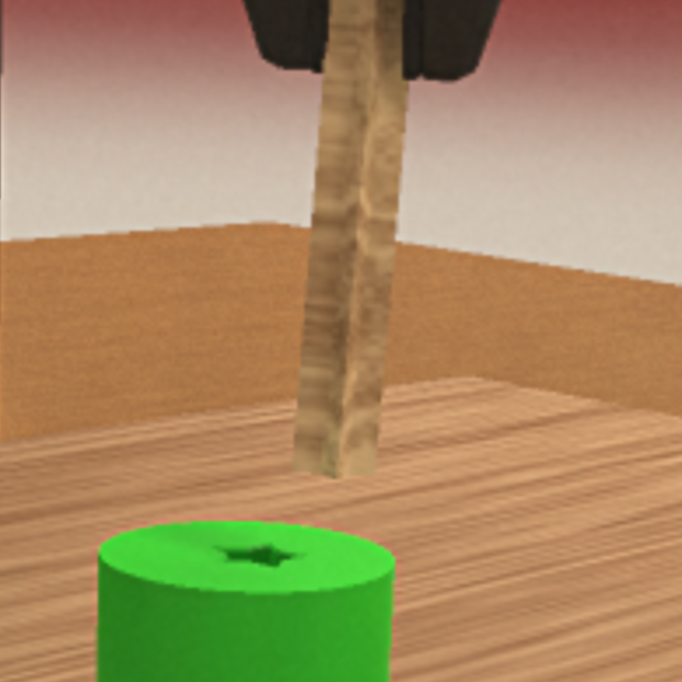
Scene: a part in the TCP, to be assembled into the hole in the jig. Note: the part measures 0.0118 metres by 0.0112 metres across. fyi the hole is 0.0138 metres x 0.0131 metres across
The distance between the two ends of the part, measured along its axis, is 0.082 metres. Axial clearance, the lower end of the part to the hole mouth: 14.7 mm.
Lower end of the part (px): (332, 470)
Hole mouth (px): (257, 554)
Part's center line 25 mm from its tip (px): (346, 294)
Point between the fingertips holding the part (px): (369, 68)
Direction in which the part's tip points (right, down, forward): [-0.08, 0.97, 0.22]
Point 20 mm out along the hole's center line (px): (262, 419)
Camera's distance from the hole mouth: 37.7 cm
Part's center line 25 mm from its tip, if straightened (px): (339, 293)
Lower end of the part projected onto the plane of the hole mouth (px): (327, 572)
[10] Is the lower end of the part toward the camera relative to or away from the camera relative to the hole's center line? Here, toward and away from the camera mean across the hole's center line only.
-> Toward
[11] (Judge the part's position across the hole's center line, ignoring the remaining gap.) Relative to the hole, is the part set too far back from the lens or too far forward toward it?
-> Too far forward toward the lens, 8.5 mm.
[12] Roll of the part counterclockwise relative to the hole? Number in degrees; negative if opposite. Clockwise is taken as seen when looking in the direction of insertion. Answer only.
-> -17
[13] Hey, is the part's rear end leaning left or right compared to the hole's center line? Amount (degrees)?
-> Right, 2 degrees
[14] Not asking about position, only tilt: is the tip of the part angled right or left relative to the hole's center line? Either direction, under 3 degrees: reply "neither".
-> neither
